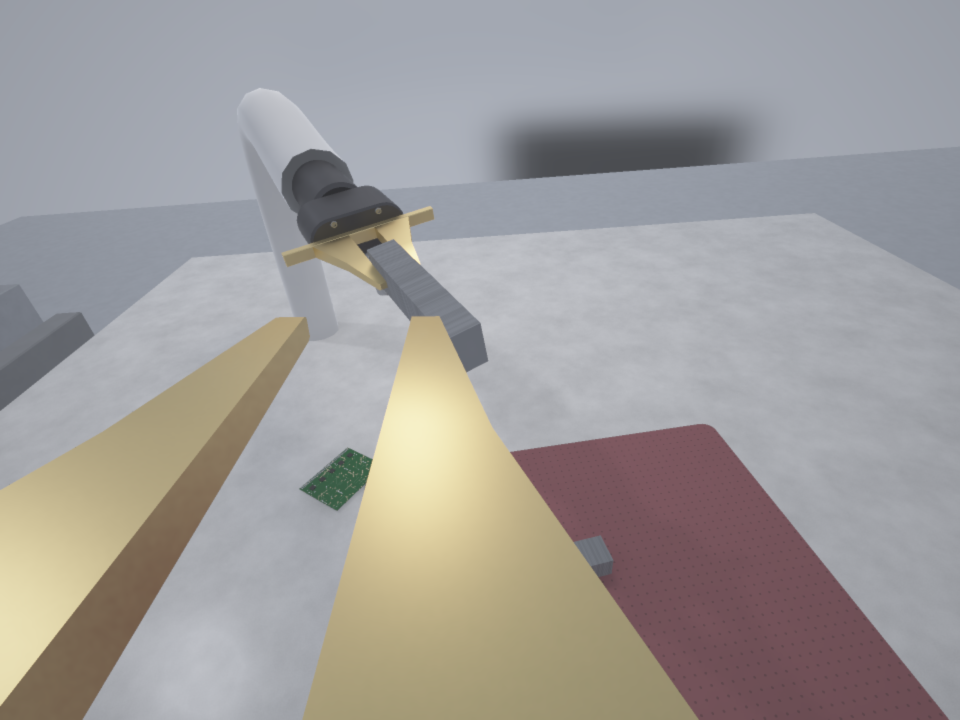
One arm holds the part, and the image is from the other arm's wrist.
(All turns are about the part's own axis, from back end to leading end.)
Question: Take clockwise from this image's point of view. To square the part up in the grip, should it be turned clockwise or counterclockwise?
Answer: clockwise
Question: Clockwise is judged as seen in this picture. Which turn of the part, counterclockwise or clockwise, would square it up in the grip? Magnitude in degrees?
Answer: clockwise, 4°
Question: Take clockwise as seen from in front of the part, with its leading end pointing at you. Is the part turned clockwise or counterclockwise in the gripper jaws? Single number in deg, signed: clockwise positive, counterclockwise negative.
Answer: -4
